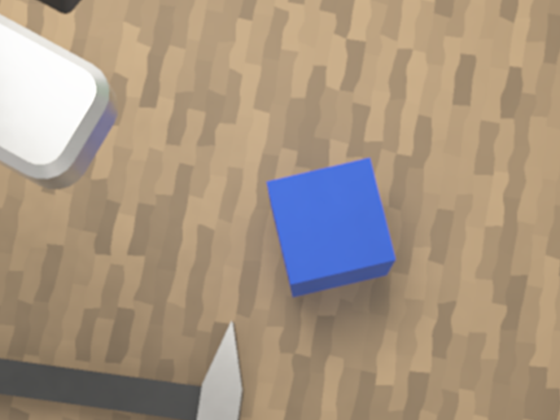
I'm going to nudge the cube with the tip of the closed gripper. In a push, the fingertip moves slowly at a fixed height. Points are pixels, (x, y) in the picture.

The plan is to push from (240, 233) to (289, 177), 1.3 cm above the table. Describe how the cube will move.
It slides, and turns clockwise by about 35° (seen from above).
